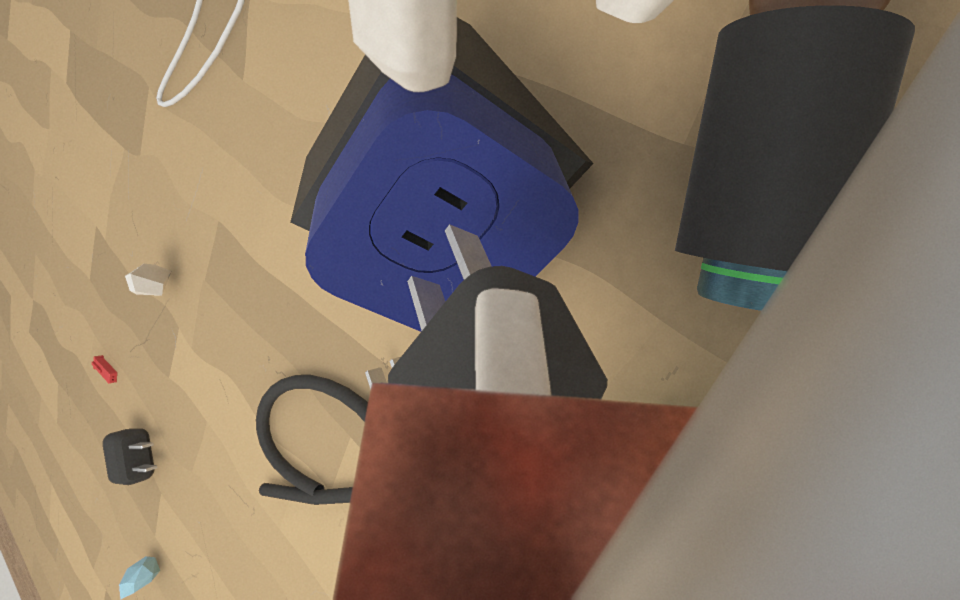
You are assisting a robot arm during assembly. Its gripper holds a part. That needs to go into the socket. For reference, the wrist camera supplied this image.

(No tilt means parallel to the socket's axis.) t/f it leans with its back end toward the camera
false

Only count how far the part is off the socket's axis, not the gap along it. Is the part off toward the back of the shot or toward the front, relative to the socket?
Toward the front

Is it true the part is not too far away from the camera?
Yes

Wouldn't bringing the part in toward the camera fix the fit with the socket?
No

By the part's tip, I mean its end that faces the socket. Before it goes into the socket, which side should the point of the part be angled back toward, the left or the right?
It should be angled back toward the right.

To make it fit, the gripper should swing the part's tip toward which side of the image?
Right

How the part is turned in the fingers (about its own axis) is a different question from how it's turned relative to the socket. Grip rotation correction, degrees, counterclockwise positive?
+28.1°

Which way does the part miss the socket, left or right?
right

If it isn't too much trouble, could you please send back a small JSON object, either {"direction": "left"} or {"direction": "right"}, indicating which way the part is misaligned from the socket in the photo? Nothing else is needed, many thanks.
{"direction": "right"}
